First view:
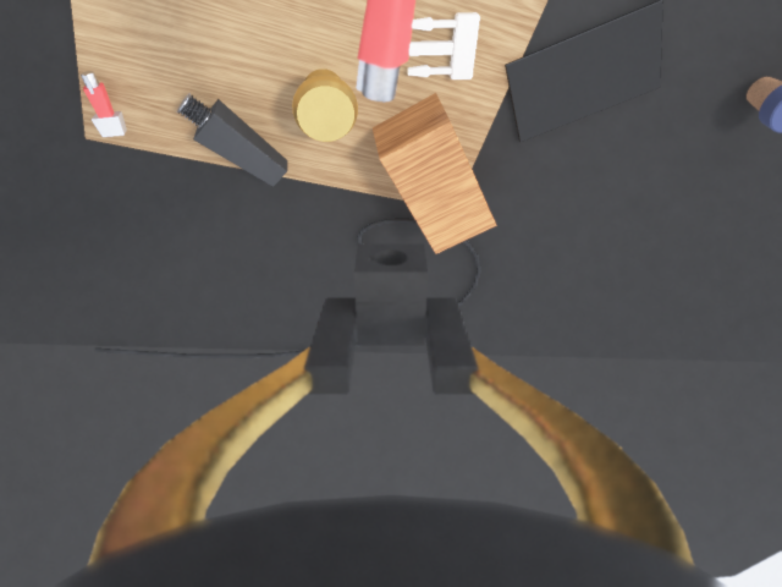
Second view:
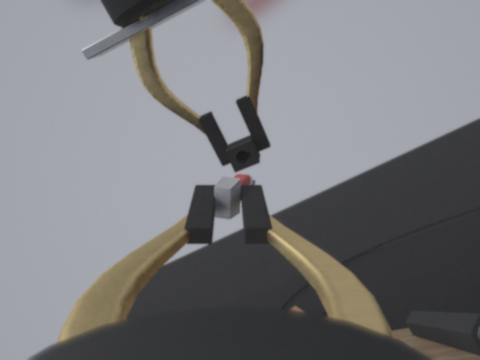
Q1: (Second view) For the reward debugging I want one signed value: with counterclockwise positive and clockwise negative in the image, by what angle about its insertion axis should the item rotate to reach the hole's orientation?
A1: 25°
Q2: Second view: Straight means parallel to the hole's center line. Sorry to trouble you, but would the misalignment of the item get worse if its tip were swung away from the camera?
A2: Yes
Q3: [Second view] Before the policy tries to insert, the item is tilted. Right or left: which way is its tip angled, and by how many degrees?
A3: Right, 13 degrees
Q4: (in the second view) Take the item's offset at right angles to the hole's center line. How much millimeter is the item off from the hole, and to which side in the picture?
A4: 4.8 mm to the right
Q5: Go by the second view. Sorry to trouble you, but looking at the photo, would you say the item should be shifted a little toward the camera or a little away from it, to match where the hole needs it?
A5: toward
